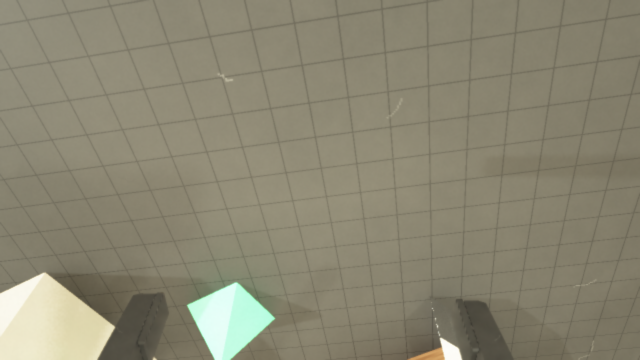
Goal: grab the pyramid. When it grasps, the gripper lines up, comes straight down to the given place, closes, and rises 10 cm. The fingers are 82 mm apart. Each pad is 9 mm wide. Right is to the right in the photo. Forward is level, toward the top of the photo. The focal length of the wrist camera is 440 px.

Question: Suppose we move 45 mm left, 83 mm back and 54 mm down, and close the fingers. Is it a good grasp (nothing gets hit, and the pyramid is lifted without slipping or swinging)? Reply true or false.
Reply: false
